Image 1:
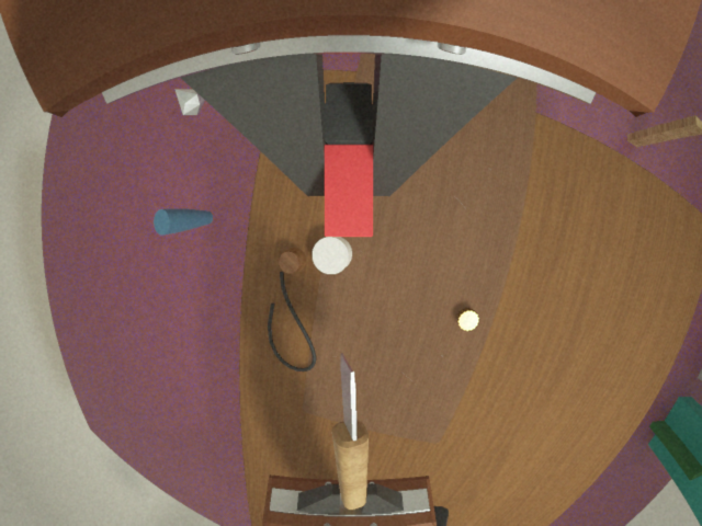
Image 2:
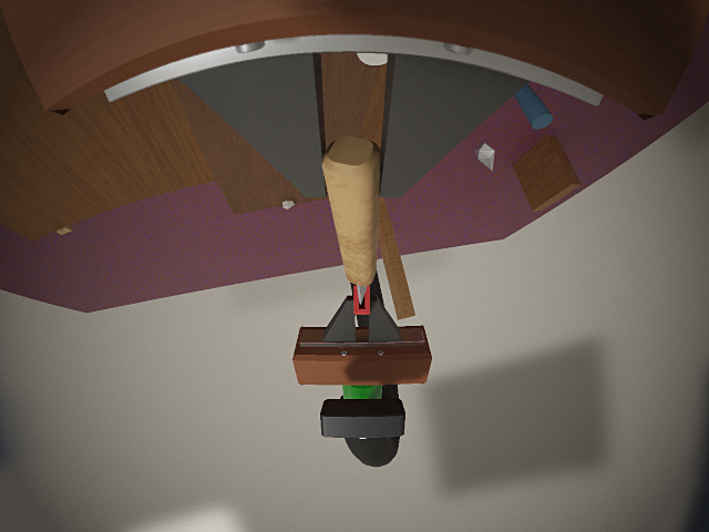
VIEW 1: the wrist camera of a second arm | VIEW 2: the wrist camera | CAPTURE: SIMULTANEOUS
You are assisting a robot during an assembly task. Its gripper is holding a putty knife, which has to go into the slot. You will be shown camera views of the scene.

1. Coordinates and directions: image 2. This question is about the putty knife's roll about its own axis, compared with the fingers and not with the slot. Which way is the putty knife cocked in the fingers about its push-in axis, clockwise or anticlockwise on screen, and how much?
clockwise, 19.0°
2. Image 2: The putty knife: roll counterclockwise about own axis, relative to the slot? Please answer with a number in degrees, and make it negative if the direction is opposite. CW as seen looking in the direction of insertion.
-19.3
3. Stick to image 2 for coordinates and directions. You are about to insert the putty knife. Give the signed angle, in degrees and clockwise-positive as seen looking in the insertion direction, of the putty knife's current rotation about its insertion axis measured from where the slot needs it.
+19.3°
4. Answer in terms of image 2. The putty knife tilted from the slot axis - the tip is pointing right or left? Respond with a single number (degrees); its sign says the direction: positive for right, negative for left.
1.8
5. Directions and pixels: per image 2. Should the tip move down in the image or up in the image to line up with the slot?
up
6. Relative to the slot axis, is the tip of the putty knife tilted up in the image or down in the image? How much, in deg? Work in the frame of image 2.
down, 12.1 degrees
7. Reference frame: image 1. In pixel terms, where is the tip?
(346, 362)
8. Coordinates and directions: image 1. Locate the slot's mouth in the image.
(348, 234)
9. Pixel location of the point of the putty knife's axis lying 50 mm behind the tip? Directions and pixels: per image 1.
(350, 441)
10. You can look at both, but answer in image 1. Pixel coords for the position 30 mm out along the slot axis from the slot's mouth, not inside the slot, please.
(348, 326)
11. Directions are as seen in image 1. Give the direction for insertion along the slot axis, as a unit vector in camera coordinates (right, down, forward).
[0.00, -0.98, -0.19]
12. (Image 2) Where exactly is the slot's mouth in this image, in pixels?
(361, 299)
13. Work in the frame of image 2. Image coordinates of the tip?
(363, 296)
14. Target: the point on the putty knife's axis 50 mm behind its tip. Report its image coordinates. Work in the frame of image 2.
(360, 266)
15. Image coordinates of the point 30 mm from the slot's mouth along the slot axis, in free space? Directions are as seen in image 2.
(362, 295)
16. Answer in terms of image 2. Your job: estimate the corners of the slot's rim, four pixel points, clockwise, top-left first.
(358, 290), (364, 290), (365, 308), (359, 308)
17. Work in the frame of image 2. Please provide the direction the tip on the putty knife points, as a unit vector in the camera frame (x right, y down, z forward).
[0.06, 0.36, 0.93]
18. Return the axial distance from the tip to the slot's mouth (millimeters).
42.7 mm
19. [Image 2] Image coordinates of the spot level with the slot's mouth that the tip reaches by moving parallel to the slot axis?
(362, 301)
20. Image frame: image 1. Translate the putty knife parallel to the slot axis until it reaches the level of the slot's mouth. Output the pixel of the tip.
(346, 235)
